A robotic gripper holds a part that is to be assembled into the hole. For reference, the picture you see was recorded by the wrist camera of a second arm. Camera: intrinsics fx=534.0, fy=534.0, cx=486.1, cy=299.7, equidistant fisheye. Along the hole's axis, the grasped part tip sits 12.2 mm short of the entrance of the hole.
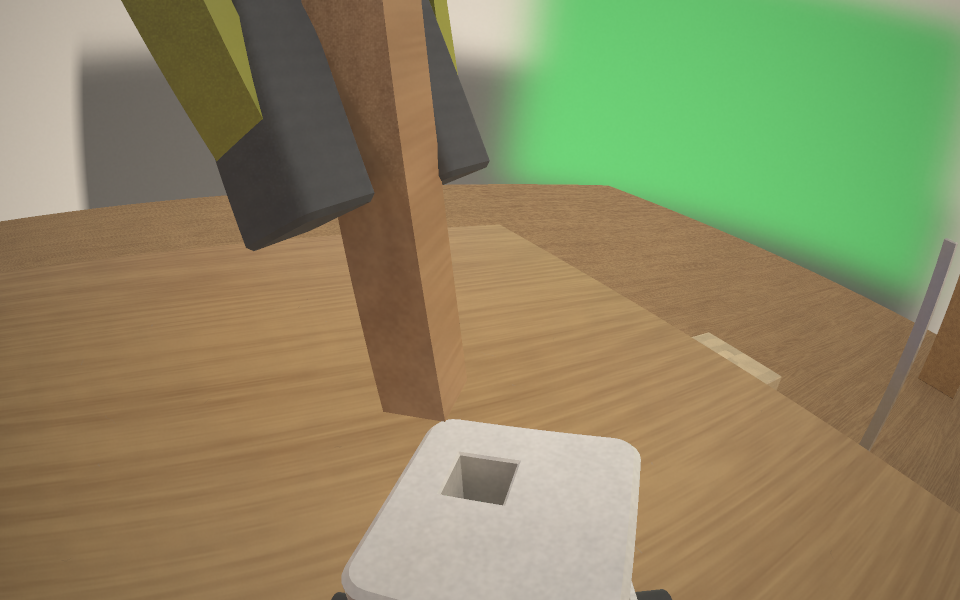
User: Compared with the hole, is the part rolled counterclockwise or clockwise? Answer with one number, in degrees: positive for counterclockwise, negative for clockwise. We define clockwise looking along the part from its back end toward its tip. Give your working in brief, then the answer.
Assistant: Across its tip, its midline runs from x=397, y=392 to x=456, y=401
Matched to the hole, that would run from x=396, y=393 to x=457, y=401
So it's rolled about 2° clockwise
Answer: -2

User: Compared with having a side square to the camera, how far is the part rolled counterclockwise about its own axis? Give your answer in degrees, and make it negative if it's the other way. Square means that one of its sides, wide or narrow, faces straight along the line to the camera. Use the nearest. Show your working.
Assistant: Across its tip, its midline runs from x=397, y=392 to x=456, y=401
Square to the camera, that would run from x=394, y=403 to x=458, y=391
So it's rolled about 29° clockwise
Answer: -29

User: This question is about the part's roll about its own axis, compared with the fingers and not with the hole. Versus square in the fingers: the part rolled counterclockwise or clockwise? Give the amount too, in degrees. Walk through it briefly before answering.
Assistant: Across its tip, its midline runs from x=397, y=392 to x=456, y=401
Square in the fingers, that would run from x=401, y=387 to x=452, y=407
So it's rolled about 16° counterclockwise
Answer: 16° counterclockwise

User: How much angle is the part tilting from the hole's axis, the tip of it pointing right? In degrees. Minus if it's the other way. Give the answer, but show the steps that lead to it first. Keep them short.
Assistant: Tip at x=426, y=397
30 mm back along its center line: x=378, y=117
If it were straight, that would be at x=401, y=111
The difference has a component of 20.2 px left
At about 11.4 px/mm, that's 20.2 / 11.4 = 1.8 mm
Its back end leans asin(1.8 / 30) = 3° that way, so its tip points right
Answer: 3

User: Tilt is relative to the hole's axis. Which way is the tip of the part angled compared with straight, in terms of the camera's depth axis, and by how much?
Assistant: Away from the camera, 6°

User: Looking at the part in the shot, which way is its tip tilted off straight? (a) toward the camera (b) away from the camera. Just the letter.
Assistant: b
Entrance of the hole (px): x=480, y=477
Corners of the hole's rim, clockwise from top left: x=459, y=453, x=517, y=461, x=502, y=503, x=440, y=492
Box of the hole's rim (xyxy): [440, 453, 517, 503]
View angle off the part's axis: 51°
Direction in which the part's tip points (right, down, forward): [0.08, 0.87, 0.49]
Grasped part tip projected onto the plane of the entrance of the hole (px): x=436, y=479
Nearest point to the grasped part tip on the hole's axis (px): x=475, y=394
